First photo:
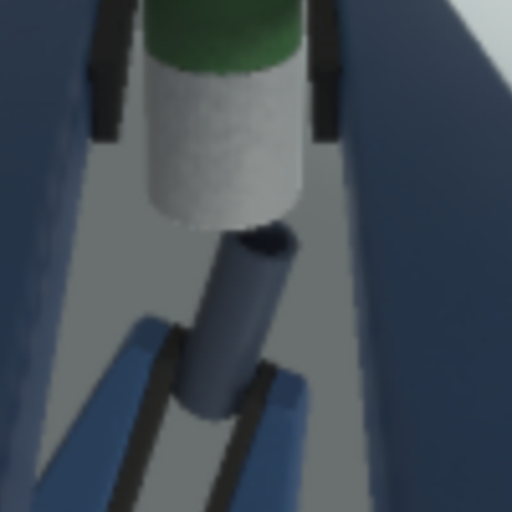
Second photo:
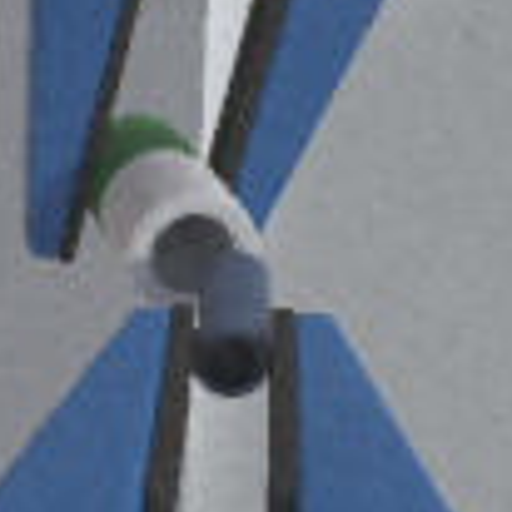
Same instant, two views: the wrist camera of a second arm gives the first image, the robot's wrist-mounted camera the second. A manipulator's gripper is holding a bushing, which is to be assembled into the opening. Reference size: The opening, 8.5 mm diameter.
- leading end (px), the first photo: [261, 236]
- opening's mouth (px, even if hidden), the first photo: [223, 191]
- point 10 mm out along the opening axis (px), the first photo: [224, 288]
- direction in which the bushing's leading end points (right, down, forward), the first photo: [0.26, -0.85, -0.46]
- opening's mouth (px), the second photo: [194, 257]
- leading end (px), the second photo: [236, 283]
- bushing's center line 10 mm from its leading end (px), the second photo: [233, 322]
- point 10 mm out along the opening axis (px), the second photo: [218, 292]
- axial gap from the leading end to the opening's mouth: 4.8 mm
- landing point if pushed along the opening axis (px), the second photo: [224, 266]
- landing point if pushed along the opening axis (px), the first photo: [261, 189]

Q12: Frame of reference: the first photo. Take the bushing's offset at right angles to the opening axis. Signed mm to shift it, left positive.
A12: 3.3 mm

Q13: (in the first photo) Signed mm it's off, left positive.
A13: -3.3 mm

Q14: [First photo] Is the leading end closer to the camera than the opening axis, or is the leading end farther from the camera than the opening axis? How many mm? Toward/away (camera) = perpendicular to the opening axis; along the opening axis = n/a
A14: 0.3 mm farther

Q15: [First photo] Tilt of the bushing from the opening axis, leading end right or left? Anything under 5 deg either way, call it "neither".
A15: right

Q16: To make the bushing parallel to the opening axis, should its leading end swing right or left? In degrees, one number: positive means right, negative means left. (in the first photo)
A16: -15

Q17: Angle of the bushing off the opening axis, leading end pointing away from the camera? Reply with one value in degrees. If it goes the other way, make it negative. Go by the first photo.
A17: -5

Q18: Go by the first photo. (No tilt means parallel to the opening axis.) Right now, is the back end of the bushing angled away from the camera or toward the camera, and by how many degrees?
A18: Away from the camera, 5 degrees

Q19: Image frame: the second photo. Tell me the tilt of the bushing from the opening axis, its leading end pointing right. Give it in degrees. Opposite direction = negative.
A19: 16
